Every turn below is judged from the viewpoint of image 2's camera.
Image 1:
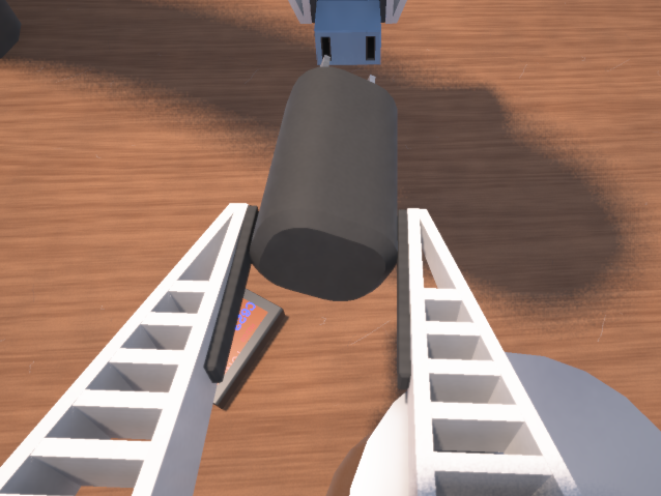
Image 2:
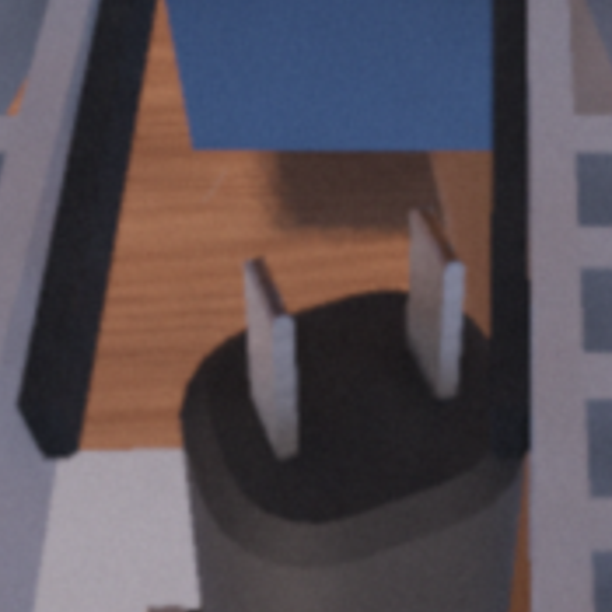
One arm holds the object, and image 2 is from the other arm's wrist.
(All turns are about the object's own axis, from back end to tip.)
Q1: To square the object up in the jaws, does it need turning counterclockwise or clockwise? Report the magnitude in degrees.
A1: Clockwise, 24°
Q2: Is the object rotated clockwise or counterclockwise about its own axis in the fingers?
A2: Counterclockwise
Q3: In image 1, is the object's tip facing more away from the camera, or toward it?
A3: Away
